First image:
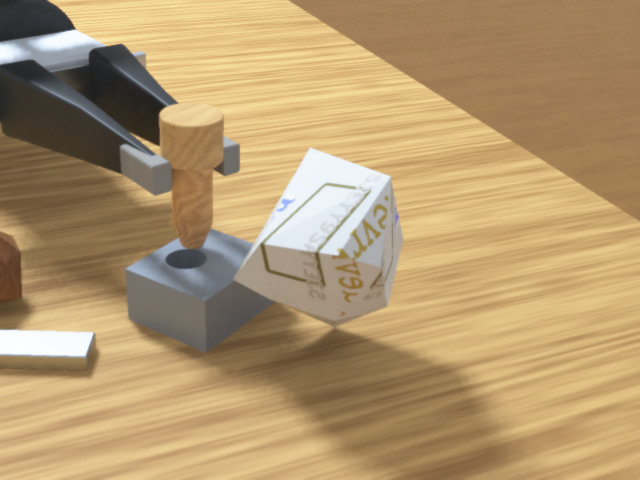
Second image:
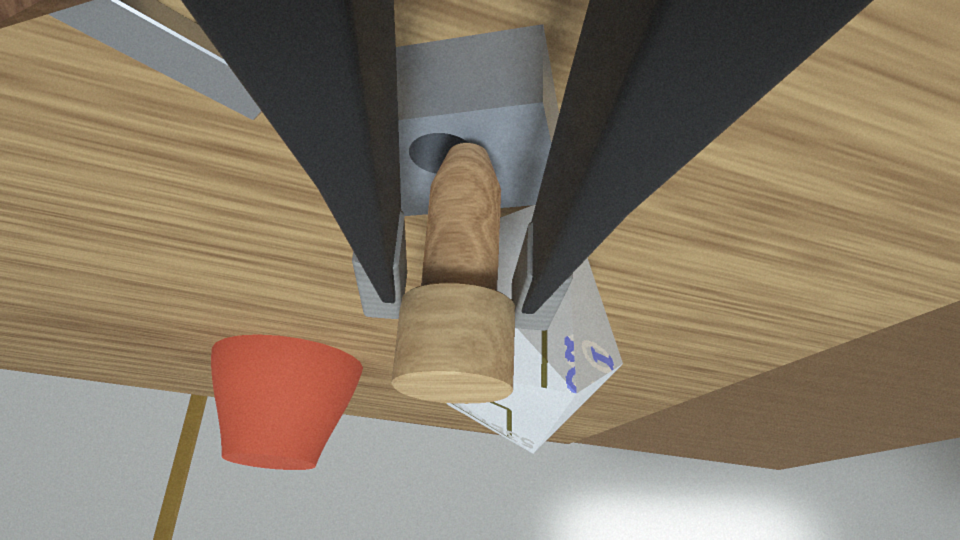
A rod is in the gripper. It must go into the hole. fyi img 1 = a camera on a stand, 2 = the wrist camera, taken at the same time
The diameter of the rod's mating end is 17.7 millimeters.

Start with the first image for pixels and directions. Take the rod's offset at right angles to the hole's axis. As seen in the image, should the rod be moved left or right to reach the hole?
Left
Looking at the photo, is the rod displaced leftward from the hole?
No
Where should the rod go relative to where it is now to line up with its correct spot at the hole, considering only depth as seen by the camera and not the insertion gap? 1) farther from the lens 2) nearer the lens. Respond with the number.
2
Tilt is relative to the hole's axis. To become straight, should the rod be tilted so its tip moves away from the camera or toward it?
It should be tilted so its tip moves toward the camera.
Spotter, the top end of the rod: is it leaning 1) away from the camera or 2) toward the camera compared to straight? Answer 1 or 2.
2
